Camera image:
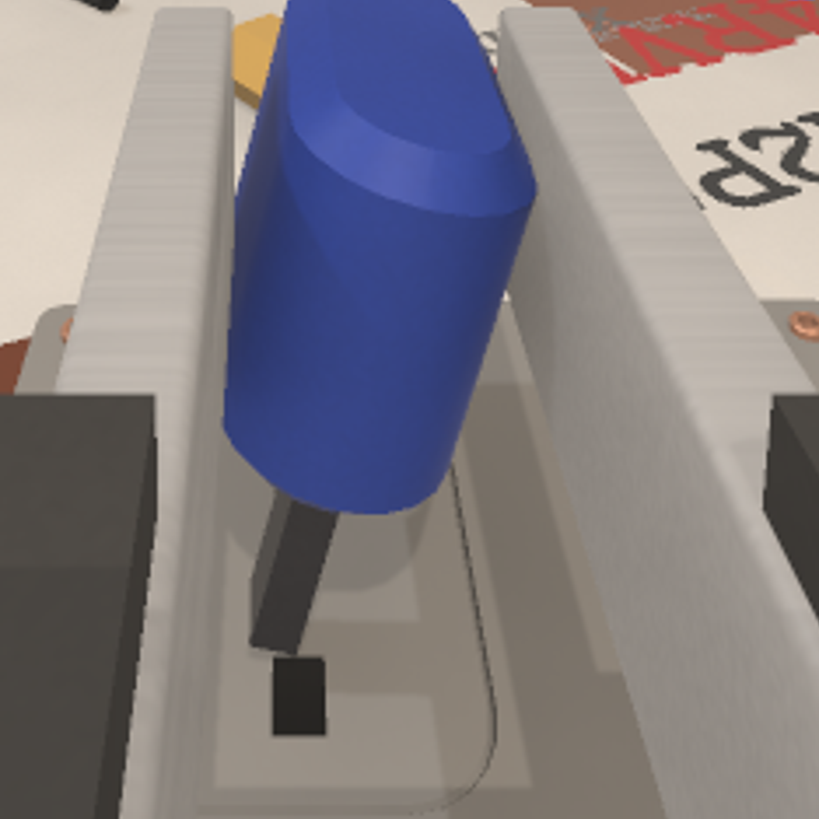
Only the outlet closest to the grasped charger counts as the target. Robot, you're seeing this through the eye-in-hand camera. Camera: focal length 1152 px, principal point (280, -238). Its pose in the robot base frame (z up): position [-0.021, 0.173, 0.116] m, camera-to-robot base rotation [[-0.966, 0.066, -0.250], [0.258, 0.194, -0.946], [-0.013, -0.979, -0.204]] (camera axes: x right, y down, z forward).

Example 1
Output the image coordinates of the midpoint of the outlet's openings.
(297, 575)

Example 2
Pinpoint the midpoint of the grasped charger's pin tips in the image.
(272, 513)

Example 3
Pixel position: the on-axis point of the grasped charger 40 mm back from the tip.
(382, 133)

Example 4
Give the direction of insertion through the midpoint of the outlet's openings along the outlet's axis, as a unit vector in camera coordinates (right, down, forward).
[0.01, 0.98, 0.20]

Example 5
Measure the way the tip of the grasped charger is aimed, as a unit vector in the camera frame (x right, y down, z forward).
[-0.24, 0.95, 0.18]

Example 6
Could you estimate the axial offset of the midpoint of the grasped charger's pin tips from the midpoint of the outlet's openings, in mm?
3.1 mm

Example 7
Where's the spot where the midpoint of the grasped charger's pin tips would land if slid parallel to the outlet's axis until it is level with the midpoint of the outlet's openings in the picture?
(272, 541)

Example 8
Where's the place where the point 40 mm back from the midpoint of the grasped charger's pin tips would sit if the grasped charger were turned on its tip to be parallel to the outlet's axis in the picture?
(265, 125)

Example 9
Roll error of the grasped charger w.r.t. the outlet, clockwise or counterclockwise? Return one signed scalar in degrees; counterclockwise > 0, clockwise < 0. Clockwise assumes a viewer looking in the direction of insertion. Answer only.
0

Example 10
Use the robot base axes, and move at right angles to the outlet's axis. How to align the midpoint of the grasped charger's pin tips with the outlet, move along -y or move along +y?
+y

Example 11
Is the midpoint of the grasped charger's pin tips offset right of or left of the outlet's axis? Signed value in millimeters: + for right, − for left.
-2.3

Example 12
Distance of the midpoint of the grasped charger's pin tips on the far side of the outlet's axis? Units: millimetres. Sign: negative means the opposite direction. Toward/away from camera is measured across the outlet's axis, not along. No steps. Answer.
3.6

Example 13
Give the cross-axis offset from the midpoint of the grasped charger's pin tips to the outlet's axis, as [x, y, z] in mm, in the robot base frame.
[-1.3, 4.1, 0.0]

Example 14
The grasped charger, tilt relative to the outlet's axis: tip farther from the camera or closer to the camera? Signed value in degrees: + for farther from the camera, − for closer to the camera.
-1

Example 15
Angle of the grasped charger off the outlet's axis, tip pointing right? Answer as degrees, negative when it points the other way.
-15

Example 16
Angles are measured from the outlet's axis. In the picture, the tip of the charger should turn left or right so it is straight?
right

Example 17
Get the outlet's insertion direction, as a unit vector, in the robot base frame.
[0.00, 0.00, -1.00]

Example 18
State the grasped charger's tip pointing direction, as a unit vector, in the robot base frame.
[0.25, -0.05, -0.97]

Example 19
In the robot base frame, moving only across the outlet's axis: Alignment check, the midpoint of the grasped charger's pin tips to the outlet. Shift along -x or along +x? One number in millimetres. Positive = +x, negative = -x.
-1.3
